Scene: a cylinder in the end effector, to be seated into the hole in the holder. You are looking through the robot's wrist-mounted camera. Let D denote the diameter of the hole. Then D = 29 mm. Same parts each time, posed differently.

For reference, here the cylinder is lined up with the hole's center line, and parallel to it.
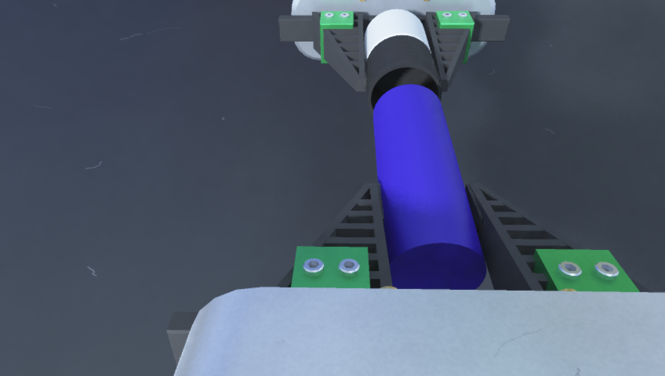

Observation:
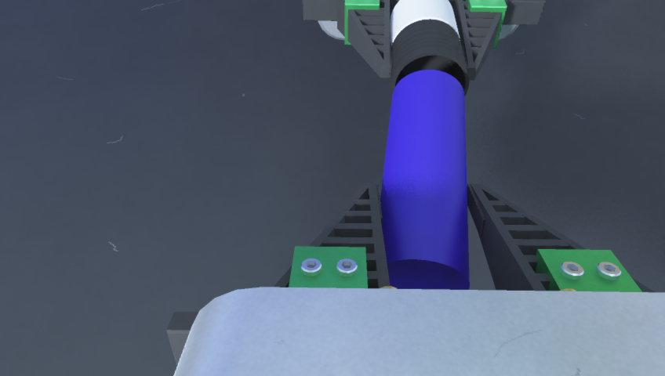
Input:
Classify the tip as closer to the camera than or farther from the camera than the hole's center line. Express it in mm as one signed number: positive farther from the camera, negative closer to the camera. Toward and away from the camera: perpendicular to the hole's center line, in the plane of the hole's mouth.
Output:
-2.3

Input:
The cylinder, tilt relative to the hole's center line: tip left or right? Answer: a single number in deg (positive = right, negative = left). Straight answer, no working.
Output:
6

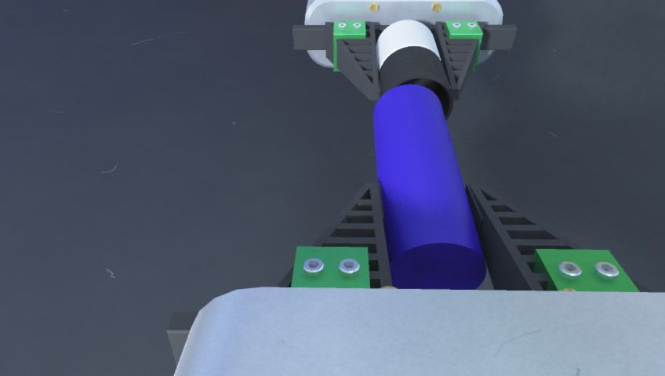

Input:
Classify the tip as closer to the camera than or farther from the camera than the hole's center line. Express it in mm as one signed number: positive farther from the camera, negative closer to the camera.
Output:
-8.6

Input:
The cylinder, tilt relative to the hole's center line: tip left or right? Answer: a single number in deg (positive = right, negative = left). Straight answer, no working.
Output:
0

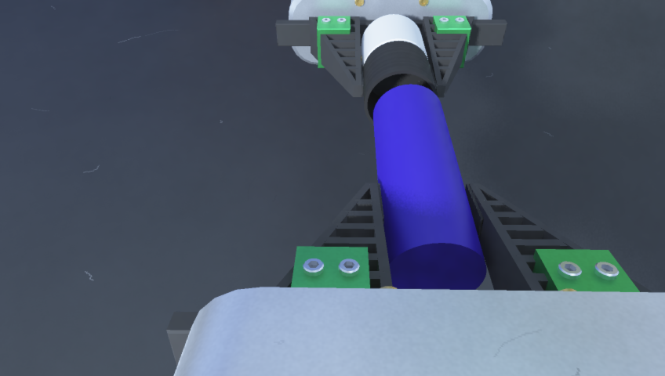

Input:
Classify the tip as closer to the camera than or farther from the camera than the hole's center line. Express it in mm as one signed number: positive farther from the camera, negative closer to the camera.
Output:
-1.5

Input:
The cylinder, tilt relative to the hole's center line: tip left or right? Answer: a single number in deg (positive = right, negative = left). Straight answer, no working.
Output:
0

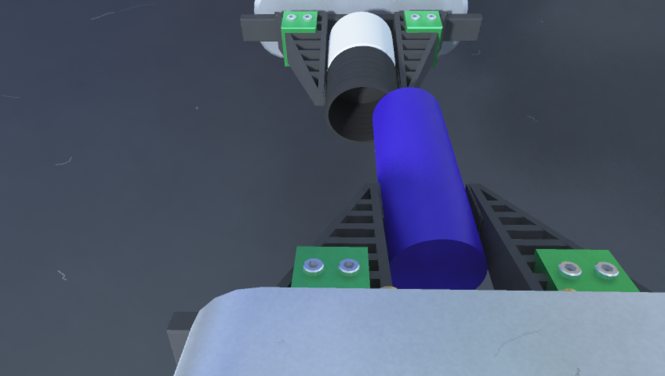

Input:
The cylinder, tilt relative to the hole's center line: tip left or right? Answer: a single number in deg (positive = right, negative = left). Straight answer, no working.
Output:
-1

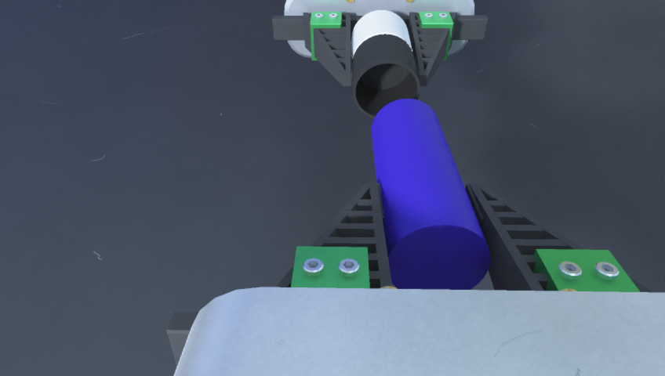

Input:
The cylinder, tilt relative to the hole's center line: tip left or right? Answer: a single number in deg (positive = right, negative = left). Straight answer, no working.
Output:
-2

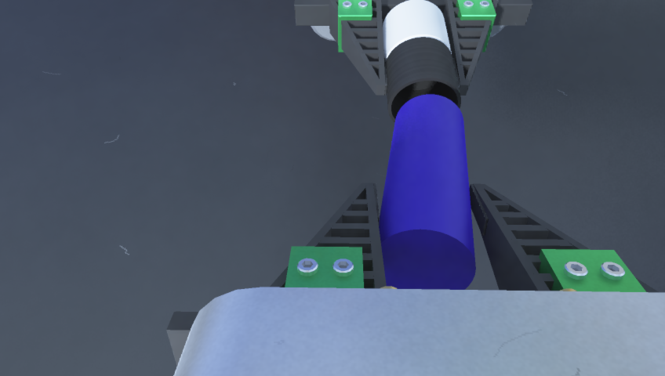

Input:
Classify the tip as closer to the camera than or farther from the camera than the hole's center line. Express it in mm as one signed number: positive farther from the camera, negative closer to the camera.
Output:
-3.0

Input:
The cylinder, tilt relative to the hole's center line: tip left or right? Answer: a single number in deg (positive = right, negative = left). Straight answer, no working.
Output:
5
